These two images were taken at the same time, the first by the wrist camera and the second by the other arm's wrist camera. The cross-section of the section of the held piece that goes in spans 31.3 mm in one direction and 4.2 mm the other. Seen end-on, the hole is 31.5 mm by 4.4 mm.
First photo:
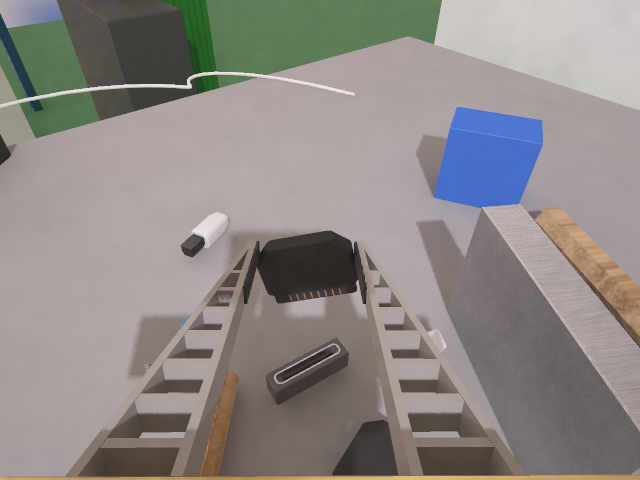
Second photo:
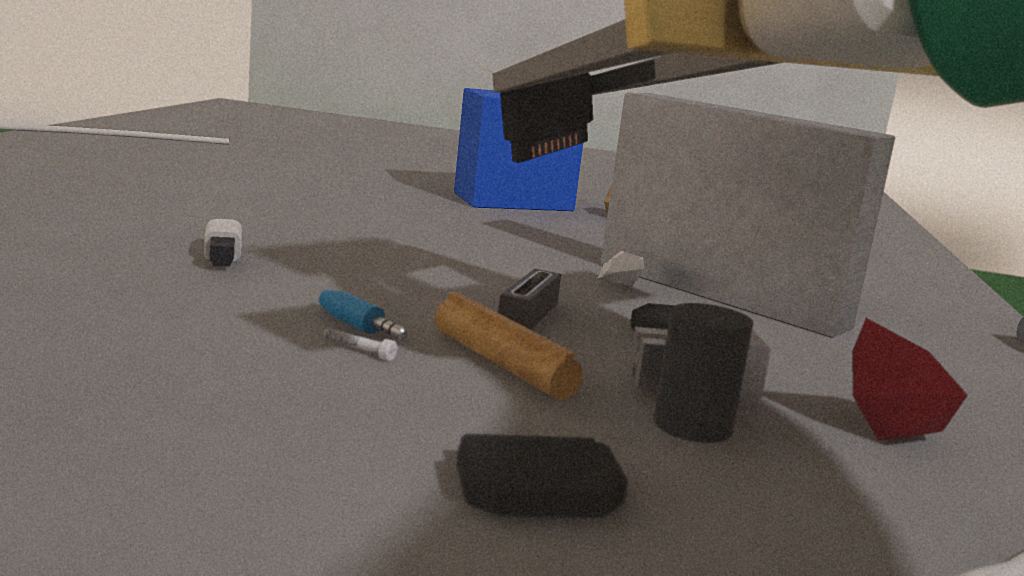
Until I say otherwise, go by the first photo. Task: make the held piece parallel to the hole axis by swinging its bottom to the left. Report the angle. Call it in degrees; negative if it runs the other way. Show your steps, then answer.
Bottom at (316, 294)
20 mm back along its center line: (304, 256)
If it were straight, that would be at (316, 256)
The difference has a component of 12.5 px to the left
At about 2.86 px/mm, that's 12.5 / 2.86 = 4.4 mm
Its top leans asin(4.4 / 20) = 13° that way, so its bottom points to the right
Answer: 13
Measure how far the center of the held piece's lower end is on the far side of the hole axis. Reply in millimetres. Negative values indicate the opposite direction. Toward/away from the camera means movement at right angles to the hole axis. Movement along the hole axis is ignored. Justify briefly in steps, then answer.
The first photo: bottom at (316, 294), hole at (308, 363)
The second photo: bottom at (551, 151), hole at (532, 283)
Let g be the gap along the axis, d the offset away from the first photo's camera, and s the offset to the right in the first photo
s ≈ 3.6 mm
In the first photo it looks 25.0 mm out along the axis: 0.53 g + 0.85 d - 0.01 s = 25.0
In the second photo it looks 42.9 mm out along the axis: 0.96 g + 0.19 d + 0.19 s = 42.9
Solving: g = 43.5 mm, d = 2.3 mm
Answer: 2.3
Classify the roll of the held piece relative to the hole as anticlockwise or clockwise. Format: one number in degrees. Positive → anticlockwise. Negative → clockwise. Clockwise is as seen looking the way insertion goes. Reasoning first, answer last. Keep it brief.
Across its bottom, its midline runs from (277, 300) to (357, 288)
Matched to the hole, that would run from (281, 316) to (349, 274)
So it's rolled about 31° clockwise
Answer: -31
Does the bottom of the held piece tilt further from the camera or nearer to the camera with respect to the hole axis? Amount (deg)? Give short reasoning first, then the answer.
If it were straight, the held piece would be seen about 41° from end-on
It's seen about 44° from end-on
Its top leans 44 - 41 = 3° further from the camera, so its bottom points nearer to the camera
Answer: 3 deg nearer
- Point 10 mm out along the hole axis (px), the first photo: (307, 350)
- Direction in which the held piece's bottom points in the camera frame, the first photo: [0.21, 0.75, 0.63]
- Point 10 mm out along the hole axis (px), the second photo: (535, 253)
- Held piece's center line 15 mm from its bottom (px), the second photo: (548, 105)
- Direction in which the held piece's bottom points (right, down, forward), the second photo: [0.08, 0.92, 0.39]
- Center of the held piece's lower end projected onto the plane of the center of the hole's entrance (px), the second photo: (535, 279)
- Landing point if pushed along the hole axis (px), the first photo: (316, 358)
